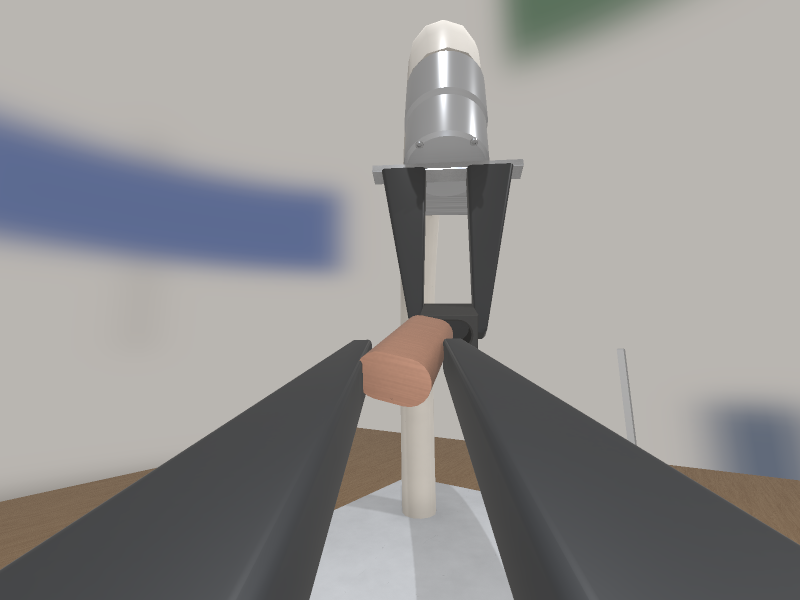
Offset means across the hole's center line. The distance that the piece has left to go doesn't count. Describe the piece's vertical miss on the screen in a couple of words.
Too far up

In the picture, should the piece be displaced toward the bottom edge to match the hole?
Yes

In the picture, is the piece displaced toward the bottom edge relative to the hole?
No

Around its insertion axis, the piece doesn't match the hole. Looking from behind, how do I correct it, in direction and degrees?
Counter-clockwise by 11°

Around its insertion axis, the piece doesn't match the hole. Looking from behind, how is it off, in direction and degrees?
Clockwise by 11°

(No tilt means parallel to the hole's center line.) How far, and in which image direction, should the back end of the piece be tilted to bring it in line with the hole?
7° to the right

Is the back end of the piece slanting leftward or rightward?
It slants leftward.

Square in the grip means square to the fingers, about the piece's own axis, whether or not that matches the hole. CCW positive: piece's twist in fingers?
-11°

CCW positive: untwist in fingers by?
+11°

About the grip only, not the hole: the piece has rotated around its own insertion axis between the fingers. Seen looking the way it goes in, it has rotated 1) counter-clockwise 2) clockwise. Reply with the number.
2

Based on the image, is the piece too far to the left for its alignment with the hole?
Yes
